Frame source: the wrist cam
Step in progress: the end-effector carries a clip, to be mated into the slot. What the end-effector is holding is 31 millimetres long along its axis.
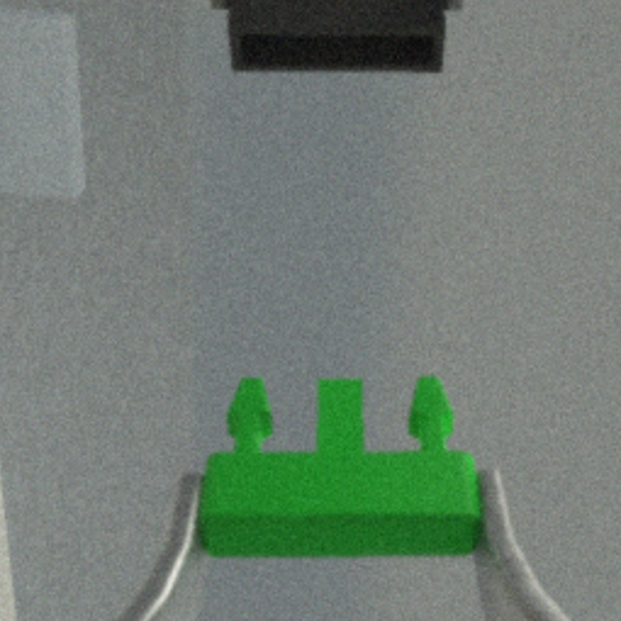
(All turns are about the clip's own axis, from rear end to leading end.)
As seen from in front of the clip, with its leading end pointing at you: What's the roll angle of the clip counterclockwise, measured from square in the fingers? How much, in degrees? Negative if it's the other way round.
0
